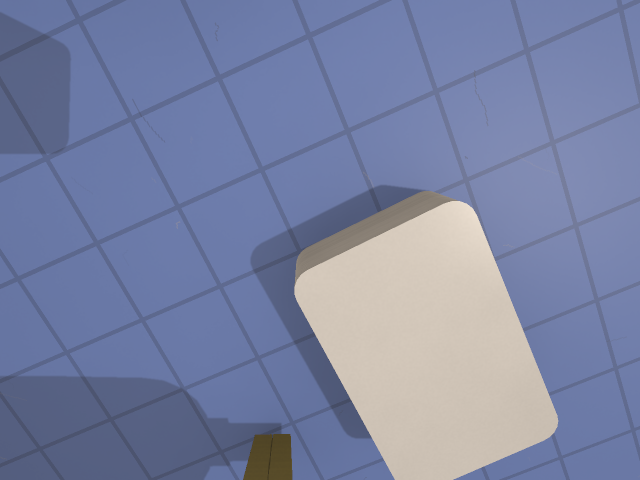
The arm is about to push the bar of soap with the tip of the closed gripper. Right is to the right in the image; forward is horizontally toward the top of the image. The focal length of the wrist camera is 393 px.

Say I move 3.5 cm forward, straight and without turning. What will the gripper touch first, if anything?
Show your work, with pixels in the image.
Path of the gripper's tip: (273, 453) to (270, 359)
Height above the table: 0.5 cm to 0.5 cm
Nothing is in the way.
Answer: Nothing

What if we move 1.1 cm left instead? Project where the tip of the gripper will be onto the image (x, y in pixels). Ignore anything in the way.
(240, 454)
